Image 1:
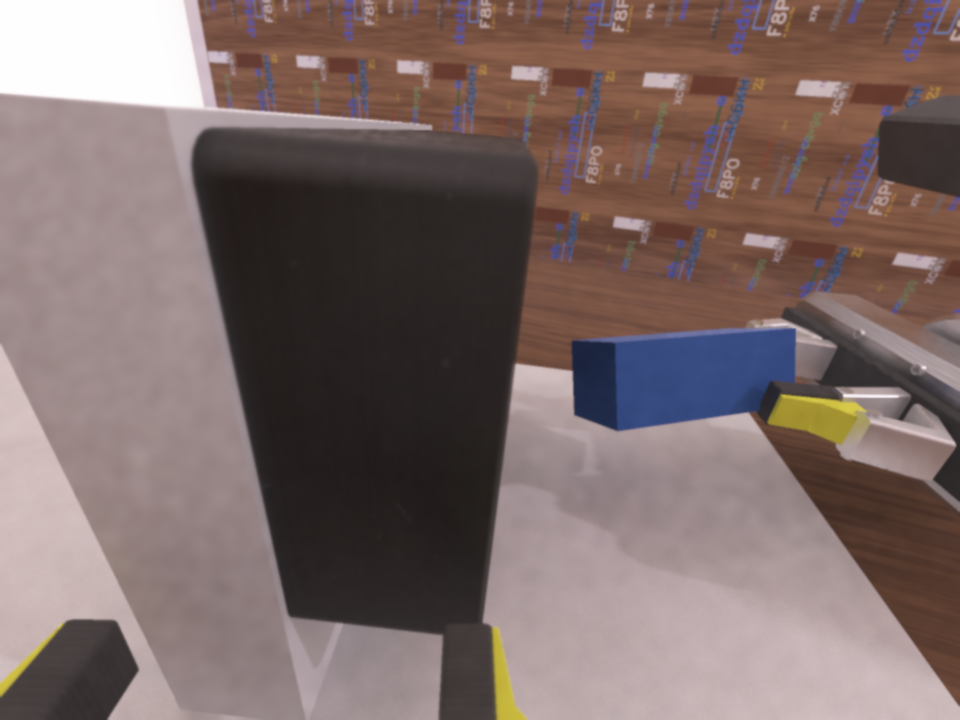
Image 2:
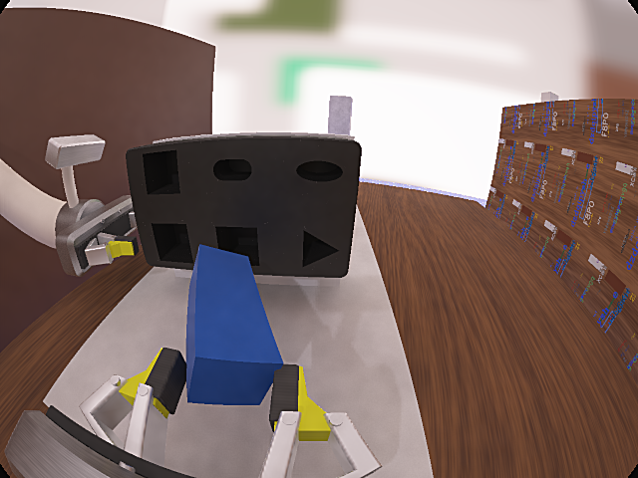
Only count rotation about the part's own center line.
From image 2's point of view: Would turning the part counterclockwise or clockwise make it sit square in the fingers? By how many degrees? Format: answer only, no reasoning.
counterclockwise, 23 deg
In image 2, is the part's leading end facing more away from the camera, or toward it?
away
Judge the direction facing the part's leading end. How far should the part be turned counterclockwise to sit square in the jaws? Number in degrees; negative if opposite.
-23
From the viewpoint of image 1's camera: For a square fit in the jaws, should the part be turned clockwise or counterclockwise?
clockwise
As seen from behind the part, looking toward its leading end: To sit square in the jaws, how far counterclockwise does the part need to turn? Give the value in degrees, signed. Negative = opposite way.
23
